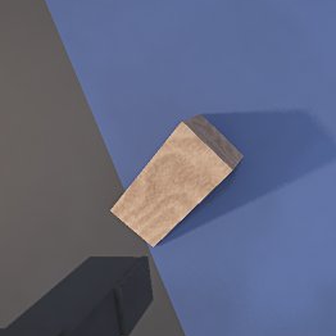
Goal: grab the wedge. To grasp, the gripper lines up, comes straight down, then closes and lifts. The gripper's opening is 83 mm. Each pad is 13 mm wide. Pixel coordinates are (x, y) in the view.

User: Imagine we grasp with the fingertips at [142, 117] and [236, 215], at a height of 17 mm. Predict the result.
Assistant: It's held firmly, and lifts cleanly.
